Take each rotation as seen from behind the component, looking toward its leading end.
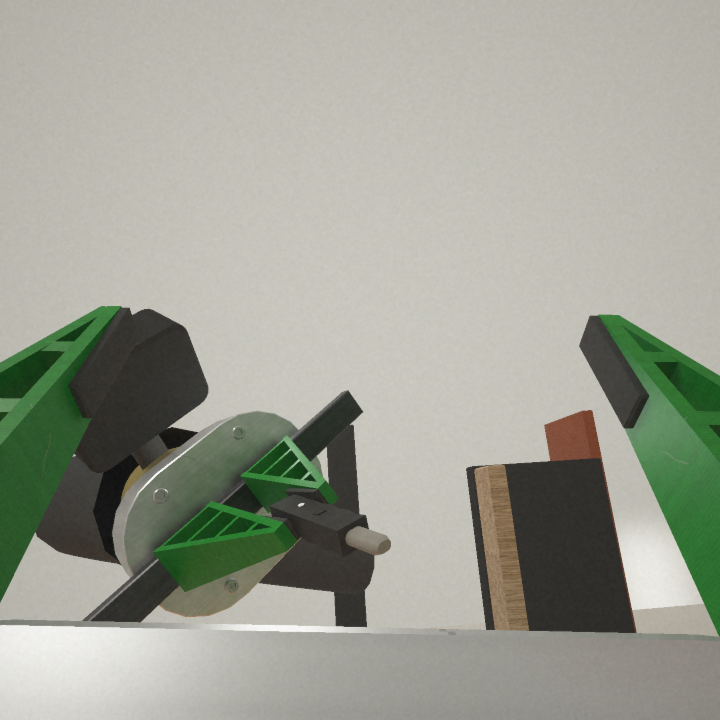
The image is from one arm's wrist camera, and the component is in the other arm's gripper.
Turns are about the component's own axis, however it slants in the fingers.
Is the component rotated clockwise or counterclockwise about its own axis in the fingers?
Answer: counterclockwise

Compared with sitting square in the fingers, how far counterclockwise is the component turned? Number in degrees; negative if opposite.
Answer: 20
